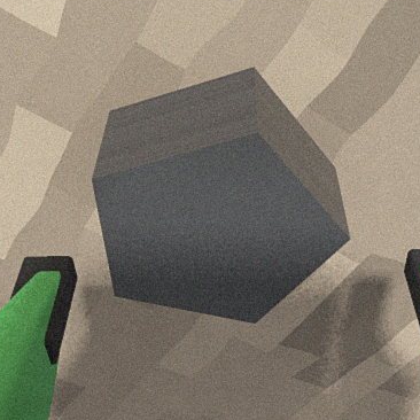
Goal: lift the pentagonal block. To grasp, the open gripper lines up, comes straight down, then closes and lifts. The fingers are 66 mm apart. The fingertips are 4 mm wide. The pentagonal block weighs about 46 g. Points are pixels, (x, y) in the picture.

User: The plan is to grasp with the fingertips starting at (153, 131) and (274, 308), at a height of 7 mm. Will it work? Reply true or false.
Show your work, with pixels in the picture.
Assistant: Way in: a finger hits the pentagonal block at (131, 185).
Answer: false
